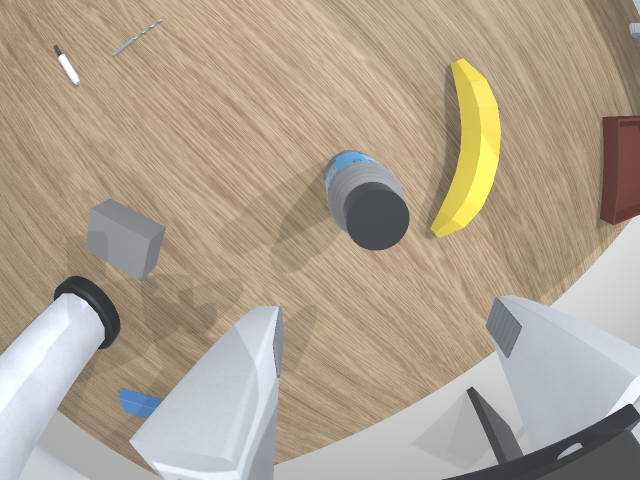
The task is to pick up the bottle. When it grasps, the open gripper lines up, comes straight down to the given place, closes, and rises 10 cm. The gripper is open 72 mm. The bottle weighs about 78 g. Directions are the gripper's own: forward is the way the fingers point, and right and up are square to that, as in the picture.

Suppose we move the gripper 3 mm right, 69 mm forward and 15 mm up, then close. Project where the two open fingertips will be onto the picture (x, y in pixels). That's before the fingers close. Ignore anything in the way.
(299, 211) and (436, 211)

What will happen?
It's held firmly, and lifts cleanly.

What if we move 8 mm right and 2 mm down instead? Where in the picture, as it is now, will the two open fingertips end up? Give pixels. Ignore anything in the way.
(309, 328) and (506, 314)

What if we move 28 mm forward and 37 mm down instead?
(293, 347) and (442, 340)

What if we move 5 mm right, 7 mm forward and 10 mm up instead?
(298, 283) and (499, 276)

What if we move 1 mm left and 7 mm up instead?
(278, 305) and (492, 296)

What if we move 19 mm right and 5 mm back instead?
(343, 332) and (535, 314)

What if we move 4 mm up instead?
(282, 313) and (492, 303)

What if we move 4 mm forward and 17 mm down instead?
(287, 352) and (473, 340)

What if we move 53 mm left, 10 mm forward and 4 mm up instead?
(147, 289) and (341, 293)
